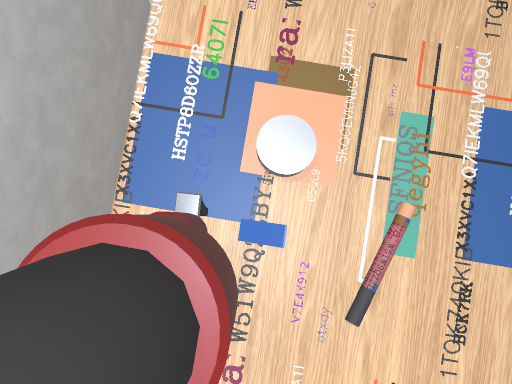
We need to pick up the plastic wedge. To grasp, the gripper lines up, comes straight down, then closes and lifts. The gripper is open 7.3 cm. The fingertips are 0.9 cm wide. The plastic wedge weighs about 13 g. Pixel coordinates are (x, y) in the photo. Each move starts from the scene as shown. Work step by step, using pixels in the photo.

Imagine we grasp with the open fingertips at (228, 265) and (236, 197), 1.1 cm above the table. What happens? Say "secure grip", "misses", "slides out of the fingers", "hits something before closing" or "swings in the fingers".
Way in: clear.
Between the pads: nothing. They close 2.3 cm to the side of it.
Answer: misses

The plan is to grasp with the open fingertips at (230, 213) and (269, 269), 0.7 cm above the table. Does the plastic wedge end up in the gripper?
Way in: clear.
The fingers overlap it by 0.3 cm from their tips.
They meet a corner or a slope.
That's too steep for friction to hold.
Answer: No.
